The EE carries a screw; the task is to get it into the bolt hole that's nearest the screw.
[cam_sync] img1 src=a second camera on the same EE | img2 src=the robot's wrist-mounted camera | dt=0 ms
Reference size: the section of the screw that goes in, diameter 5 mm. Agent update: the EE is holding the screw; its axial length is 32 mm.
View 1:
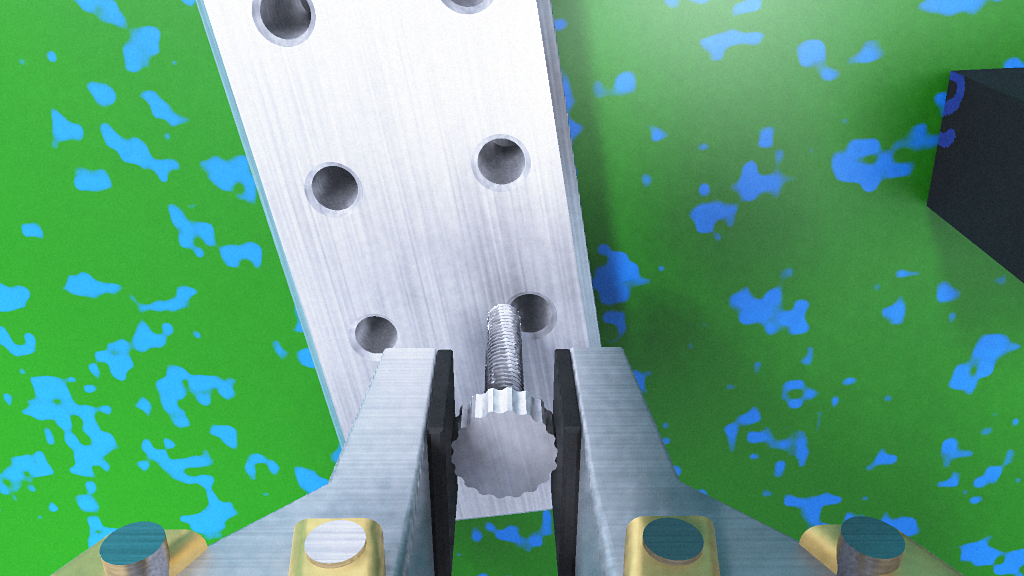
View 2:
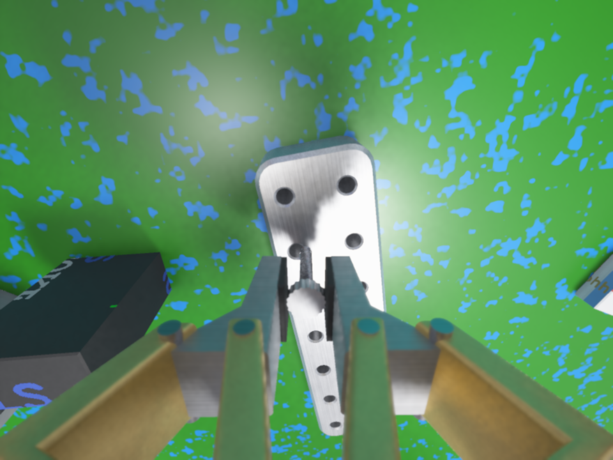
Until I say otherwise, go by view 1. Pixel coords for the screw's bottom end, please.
[503, 317]
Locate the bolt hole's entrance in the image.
[529, 316]
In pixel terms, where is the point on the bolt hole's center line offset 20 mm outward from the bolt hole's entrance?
[527, 391]
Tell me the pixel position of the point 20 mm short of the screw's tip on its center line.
[504, 393]
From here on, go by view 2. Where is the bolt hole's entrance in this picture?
[296, 251]
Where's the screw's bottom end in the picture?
[306, 251]
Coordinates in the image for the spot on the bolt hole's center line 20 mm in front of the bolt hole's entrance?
[297, 280]
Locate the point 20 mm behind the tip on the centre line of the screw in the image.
[306, 280]
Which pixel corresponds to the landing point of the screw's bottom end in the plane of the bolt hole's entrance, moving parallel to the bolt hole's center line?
[306, 251]
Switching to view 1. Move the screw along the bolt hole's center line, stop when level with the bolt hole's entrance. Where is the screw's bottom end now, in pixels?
[503, 317]
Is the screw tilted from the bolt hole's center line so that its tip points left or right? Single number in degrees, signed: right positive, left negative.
-2.5
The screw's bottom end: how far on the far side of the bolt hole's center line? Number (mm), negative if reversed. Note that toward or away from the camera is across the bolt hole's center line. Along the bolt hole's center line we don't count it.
0
